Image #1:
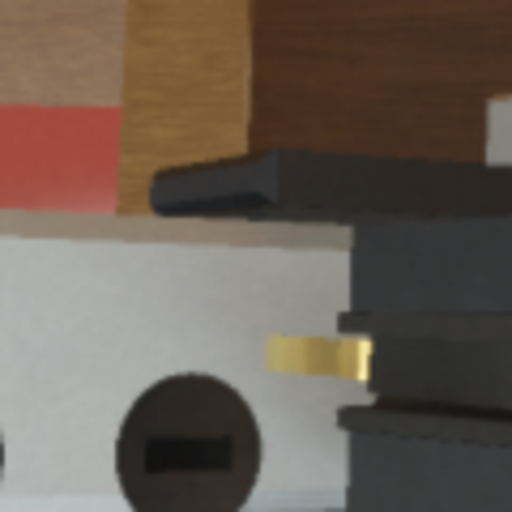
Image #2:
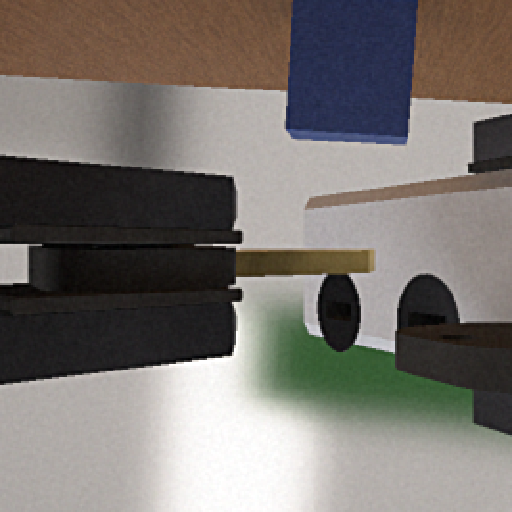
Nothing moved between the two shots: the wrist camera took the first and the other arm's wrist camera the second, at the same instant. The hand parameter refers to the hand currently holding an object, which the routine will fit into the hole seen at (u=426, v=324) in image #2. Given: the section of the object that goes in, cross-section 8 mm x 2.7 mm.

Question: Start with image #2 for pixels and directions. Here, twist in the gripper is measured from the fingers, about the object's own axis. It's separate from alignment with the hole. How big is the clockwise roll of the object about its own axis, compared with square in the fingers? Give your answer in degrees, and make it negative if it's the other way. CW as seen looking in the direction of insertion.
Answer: +2

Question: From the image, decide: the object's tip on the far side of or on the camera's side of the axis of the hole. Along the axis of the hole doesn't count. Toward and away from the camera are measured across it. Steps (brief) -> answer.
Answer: Image #2: leading end at [369, 260], hole at [426, 324]
Image #1: leading end at [278, 352], hole at [189, 454]
Let g be the gap along the axis, d the offset away from image #2's camera, and s the offset downward in image #2
s ≈ -8.8 mm
In image #2 it looks 6.5 mm out along the axis: 0.78 g + 0.62 d + 0.04 s = 6.5
In image #1 it looks 5.2 mm out along the axis: 0.46 g - 0.85 d + 0.25 s = 5.2
Solving: g = 11.0 mm, d = -2.8 mm
So: camera's side

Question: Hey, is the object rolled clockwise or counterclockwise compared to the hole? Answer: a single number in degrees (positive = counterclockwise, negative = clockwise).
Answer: -2

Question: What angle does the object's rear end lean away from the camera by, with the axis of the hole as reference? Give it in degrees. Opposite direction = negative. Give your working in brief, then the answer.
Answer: If it were straight, the object would be seen about 56° from end-on
It's seen about 54° from end-on
Its rear end leans 56 - 54 = 2° towards the camera, so its leading end points away from the camera
So: -2
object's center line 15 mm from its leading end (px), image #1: [394, 361]
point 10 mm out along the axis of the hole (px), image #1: [247, 466]
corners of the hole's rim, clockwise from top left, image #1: [146, 437], [233, 436], [232, 470], [145, 472]
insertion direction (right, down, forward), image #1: [-0.38, 0.00, 0.92]
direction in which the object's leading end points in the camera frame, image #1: [-0.42, -0.01, 0.91]
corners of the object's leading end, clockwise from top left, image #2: [364, 249], [375, 249], [375, 271], [363, 270]
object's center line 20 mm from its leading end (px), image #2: [225, 262]
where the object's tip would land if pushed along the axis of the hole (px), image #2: [436, 259]
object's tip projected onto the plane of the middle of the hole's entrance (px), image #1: [213, 348]

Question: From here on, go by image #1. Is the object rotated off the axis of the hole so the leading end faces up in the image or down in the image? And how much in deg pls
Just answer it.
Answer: 0°
